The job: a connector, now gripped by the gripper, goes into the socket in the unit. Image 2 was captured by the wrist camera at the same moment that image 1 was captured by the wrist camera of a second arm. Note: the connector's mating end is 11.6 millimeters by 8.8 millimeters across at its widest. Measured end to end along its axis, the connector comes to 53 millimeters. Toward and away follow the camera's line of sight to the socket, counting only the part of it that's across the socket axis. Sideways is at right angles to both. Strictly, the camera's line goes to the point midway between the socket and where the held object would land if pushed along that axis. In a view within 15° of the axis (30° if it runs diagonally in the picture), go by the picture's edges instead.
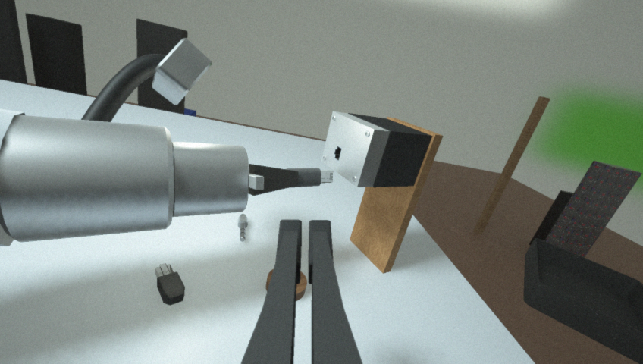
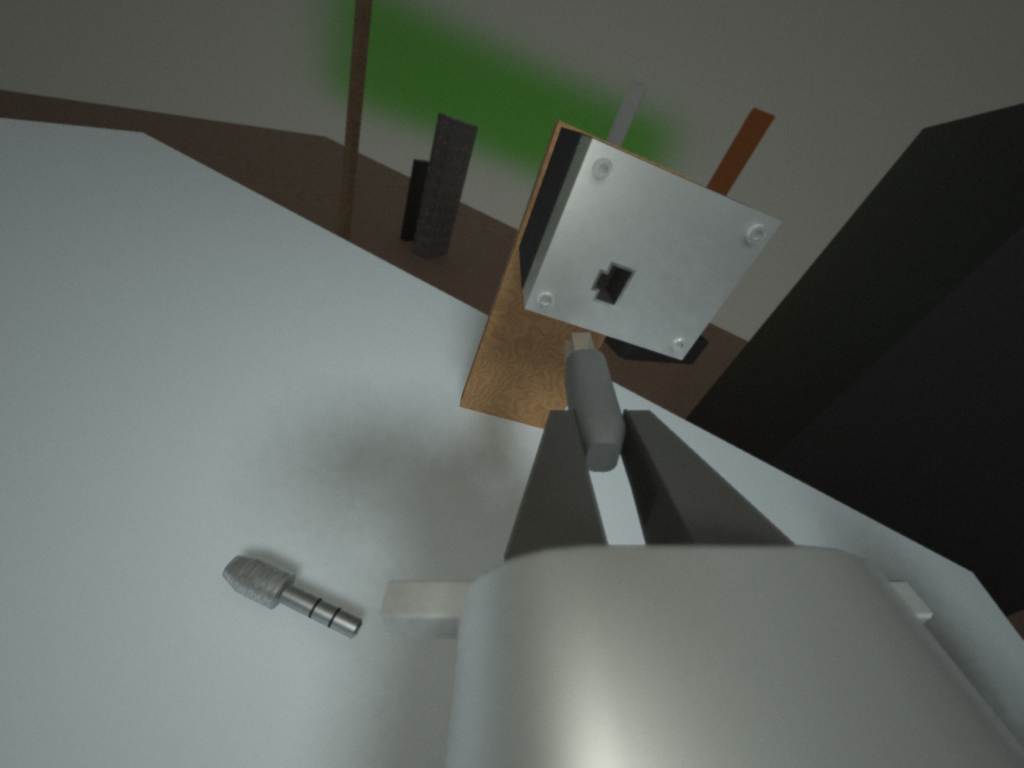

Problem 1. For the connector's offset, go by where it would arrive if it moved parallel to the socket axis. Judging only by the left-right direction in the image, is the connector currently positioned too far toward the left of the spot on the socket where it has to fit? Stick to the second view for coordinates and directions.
Yes

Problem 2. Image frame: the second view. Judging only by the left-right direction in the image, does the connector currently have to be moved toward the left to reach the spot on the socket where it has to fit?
No

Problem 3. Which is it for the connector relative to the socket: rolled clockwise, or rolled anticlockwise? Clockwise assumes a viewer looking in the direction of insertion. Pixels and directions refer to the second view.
anticlockwise

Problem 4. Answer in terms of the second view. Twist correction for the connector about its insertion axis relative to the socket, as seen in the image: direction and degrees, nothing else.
clockwise 19°

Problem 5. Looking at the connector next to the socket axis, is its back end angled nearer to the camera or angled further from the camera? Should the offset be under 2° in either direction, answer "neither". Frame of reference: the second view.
neither

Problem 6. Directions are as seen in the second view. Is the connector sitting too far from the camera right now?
Yes

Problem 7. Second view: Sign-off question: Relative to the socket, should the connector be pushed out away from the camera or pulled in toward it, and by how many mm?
In toward the camera, 16.0 mm

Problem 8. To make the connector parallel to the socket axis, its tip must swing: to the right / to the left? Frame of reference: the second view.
left

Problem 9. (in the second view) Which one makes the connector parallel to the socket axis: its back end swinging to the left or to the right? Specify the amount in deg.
3° right

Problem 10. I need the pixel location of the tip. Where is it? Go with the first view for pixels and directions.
(331, 176)

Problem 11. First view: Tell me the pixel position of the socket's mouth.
(338, 153)

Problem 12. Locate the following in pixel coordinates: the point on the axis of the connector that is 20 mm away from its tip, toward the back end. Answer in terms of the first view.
(313, 177)

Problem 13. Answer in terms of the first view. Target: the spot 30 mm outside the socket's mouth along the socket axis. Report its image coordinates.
(311, 152)

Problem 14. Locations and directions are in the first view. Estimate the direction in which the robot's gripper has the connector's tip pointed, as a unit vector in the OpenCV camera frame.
[0.86, -0.05, 0.51]

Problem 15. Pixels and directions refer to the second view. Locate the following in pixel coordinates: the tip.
(579, 346)

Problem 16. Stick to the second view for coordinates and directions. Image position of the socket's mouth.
(613, 285)

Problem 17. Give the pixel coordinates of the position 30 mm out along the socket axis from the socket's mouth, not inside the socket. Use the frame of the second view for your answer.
(638, 328)

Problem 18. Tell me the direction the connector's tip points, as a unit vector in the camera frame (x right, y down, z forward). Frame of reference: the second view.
[0.03, -0.61, 0.79]

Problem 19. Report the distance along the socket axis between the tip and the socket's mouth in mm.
0.4 mm

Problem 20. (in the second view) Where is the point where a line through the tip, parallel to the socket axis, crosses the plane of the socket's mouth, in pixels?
(578, 345)

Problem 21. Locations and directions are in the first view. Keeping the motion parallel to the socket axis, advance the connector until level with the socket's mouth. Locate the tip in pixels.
(331, 176)

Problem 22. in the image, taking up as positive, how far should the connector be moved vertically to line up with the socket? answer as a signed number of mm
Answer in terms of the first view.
+22.2 mm

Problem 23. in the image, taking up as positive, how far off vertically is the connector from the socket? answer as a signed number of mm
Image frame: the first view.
-22.2 mm

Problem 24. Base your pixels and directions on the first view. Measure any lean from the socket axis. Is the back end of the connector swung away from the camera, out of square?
Yes

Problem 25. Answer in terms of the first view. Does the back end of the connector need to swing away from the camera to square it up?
No

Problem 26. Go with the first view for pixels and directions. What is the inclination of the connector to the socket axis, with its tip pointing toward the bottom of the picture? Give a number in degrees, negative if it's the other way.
-2

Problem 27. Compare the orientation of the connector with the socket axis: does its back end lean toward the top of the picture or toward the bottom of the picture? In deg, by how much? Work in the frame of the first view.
2° down

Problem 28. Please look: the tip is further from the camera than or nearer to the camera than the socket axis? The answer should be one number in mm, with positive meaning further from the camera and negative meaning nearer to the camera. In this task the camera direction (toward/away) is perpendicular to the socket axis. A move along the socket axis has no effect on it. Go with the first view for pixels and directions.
9.9

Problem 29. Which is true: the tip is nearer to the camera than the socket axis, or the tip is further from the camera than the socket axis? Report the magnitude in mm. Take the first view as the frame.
9.9 mm further
